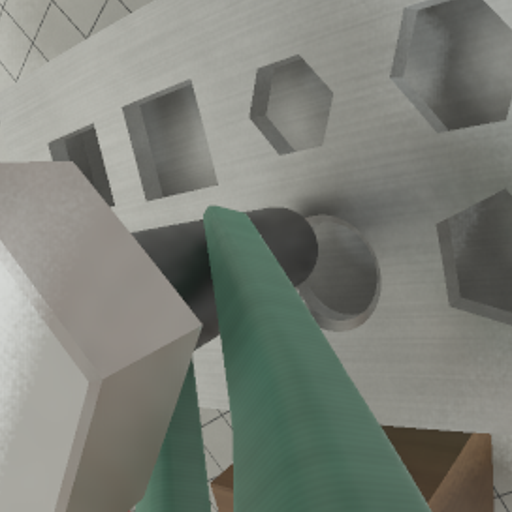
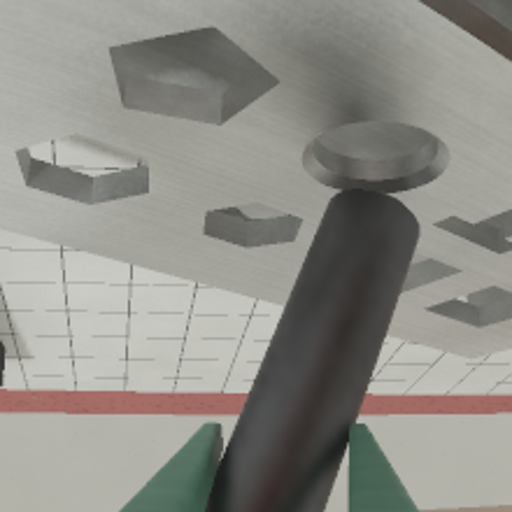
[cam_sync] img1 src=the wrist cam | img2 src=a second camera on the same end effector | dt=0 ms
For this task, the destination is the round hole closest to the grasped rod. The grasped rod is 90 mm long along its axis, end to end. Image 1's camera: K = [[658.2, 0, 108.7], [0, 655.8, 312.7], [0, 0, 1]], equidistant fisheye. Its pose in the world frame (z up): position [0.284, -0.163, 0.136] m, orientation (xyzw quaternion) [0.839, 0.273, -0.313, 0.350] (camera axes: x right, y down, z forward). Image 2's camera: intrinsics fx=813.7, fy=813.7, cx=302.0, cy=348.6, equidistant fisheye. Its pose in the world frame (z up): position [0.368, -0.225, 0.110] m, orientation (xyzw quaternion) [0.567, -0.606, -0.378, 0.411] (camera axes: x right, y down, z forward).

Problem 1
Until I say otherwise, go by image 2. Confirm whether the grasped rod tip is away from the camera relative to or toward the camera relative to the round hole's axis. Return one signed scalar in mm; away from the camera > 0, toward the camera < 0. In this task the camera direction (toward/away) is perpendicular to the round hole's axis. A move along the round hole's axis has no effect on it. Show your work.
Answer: Image 2: tip at [375, 215], round hole at [375, 160]
Image 1: tip at [279, 248], round hole at [328, 274]
Let g be the gap along the axis, d the offset away from image 2's camera, and s the offset to the right in image 2
s ≈ -0.2 mm
In image 2 it looks 8.8 mm out along the axis: 0.87 g + 0.49 d = 8.8
In image 1 it looks -8.4 mm across the axis (down is positive): -0.89 d + 0.45 s = -8.4
Solving: g = 4.9 mm, d = 9.3 mm
So: 9.3
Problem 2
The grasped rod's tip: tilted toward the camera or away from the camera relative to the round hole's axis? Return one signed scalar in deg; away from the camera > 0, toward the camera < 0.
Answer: 12
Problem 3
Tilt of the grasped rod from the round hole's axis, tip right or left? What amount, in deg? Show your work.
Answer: Tip at [375, 215]
30 mm back along its center line: [314, 376]
If it were straight, that would be at [378, 399]
The difference has a component of 62.2 px left
At about 6.87 px/mm, that's 62.2 / 6.87 = 9.1 mm
Its rear end leans asin(9.1 / 30) = 18° that way, so its tip points right
So: 18 degrees right
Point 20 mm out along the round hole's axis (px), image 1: [265, 304]
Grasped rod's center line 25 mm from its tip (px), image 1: [234, 265]
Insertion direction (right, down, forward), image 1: [0.76, -0.29, 0.58]
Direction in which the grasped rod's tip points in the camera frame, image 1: [0.51, -0.20, 0.84]
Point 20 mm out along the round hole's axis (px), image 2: [378, 282]
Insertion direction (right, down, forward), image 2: [0.02, -0.96, 0.28]
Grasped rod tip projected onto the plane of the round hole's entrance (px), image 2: [375, 188]
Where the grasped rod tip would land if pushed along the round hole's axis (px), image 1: [293, 242]
